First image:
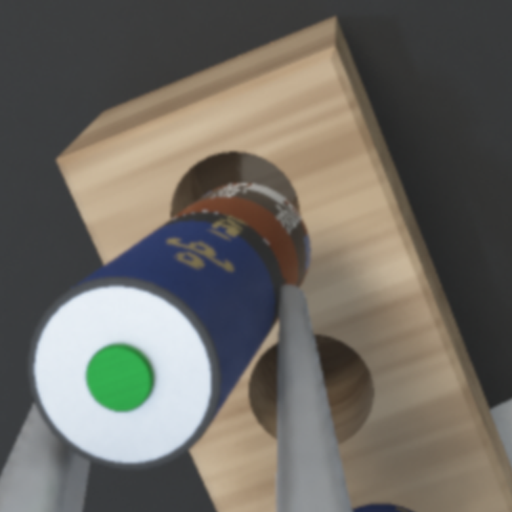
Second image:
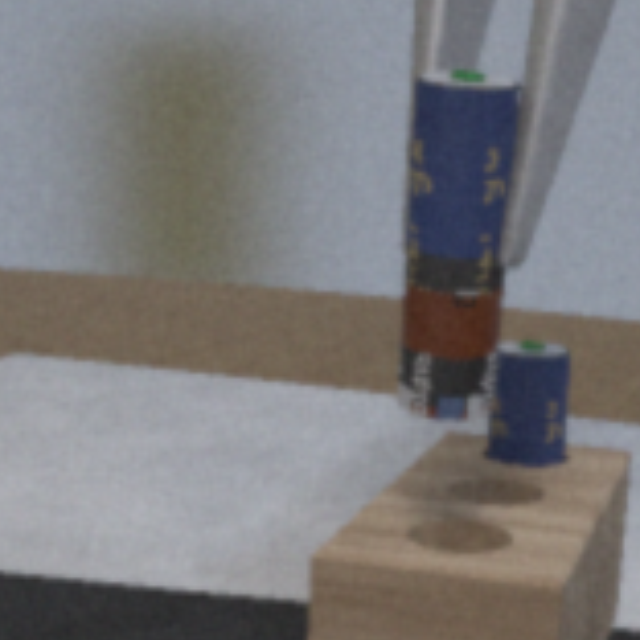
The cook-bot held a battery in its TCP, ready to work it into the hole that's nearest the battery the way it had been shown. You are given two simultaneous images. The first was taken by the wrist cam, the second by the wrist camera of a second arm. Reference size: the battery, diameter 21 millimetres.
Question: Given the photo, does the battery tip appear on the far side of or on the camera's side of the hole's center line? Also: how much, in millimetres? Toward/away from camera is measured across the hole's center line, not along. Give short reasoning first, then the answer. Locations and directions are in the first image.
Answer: The first image: leading end at [244, 248], hole at [235, 215]
The second image: leading end at [445, 404], hole at [460, 535]
Let g be the gap along the axis, d the offset away from the first image's camera, and s the offset to the right in the first image
s ≈ 3.1 mm
In the first image it looks 4.6 mm out along the axis: 0.27 g + 0.96 d - 0.02 s = 4.6
In the second image it looks 28.1 mm out along the axis: 0.95 g + 0.2 d + 0.24 s = 28.1
Solving: g = 29.5 mm, d = -3.4 mm
Answer: camera's side, 3.4 mm
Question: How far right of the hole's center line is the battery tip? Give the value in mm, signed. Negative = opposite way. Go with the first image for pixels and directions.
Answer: +3.1
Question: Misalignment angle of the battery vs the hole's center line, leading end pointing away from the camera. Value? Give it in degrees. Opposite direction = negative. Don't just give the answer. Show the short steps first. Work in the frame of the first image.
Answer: Leading end at [244, 248]
50 mm back along its center line: [168, 328]
If it were straight, that would be at [215, 368]
The difference has a component of 24.6 px towards the camera
At about 7.79 px/mm, that's 24.6 / 7.79 = 3.2 mm
Its rear end leans asin(3.2 / 50) = 4° that way, so its leading end points away from the camera
Answer: +4
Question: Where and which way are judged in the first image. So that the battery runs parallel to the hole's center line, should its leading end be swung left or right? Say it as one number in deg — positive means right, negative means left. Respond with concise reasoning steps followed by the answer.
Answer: Leading end at [244, 248]
50 mm back along its center line: [168, 328]
If it were straight, that would be at [215, 368]
The difference has a component of 56.1 px left
At about 8.38 px/mm, that's 56.1 / 8.38 = 6.7 mm
Its rear end leans asin(6.7 / 50) = 8° that way, so its leading end points right
Answer: -8
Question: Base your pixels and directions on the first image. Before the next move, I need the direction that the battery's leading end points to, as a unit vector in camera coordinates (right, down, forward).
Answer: [0.21, -0.20, 0.96]
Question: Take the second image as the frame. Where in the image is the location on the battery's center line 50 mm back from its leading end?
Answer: [461, 176]
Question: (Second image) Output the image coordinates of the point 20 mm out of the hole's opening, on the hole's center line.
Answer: [464, 448]
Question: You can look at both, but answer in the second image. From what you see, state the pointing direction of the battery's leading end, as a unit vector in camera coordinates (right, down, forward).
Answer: [-0.04, 0.91, 0.42]
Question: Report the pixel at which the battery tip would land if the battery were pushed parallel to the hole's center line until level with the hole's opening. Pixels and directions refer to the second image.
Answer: [439, 534]
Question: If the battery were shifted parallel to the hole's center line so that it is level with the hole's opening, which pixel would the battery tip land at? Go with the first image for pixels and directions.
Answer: [256, 202]
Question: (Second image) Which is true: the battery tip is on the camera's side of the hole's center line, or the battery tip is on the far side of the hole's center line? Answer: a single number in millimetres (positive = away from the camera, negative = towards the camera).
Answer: +0.3
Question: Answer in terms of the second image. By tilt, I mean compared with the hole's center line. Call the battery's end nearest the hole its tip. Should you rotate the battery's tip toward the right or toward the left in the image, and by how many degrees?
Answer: Toward the right, 2°
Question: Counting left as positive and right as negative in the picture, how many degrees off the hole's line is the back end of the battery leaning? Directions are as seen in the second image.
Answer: -2°
